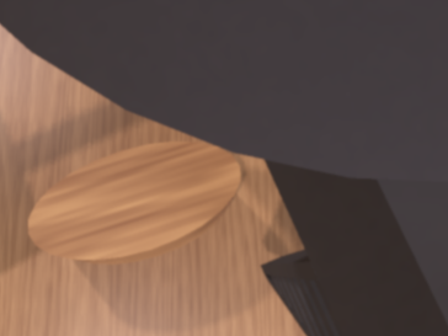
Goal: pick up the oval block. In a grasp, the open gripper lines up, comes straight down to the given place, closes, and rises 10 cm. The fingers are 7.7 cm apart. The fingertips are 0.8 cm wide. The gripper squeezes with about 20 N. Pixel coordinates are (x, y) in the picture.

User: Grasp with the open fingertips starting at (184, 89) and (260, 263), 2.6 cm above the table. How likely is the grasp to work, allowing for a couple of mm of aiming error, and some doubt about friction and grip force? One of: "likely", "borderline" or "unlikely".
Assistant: borderline
